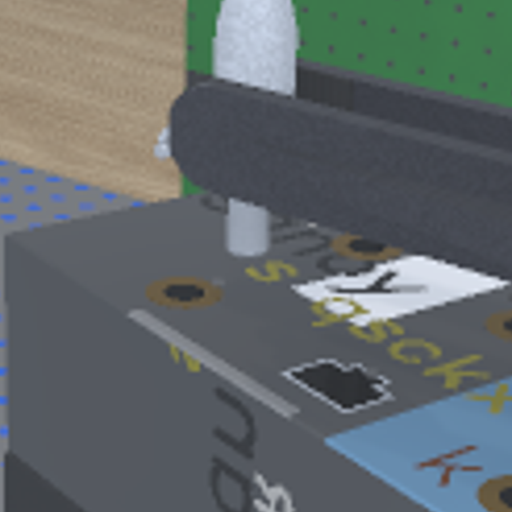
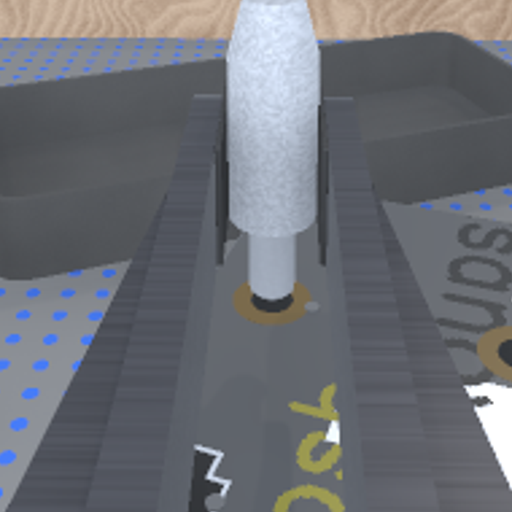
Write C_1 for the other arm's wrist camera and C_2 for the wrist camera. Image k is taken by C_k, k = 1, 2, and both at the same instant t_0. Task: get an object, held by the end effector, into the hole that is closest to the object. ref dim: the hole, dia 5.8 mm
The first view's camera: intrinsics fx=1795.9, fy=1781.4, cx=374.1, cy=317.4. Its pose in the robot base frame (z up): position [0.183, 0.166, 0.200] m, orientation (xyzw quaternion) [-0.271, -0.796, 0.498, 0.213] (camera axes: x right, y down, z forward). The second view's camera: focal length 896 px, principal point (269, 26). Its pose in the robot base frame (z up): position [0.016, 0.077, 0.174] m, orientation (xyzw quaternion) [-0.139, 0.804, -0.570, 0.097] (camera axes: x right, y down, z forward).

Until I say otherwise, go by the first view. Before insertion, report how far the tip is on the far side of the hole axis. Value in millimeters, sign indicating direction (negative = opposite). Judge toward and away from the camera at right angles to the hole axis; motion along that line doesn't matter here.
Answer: -5.8
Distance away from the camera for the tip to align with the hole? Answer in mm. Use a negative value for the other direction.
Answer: 5.8
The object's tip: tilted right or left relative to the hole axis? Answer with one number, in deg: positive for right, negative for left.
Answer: 0
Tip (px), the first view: (246, 253)
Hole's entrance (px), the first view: (184, 292)
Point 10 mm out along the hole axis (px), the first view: (186, 226)
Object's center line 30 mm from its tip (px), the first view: (256, 37)
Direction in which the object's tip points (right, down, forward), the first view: [-0.07, 0.91, 0.41]
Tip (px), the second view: (272, 290)
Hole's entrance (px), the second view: (272, 299)
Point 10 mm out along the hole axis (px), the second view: (272, 236)
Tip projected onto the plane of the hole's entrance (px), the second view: (271, 349)
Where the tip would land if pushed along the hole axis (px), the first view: (244, 311)
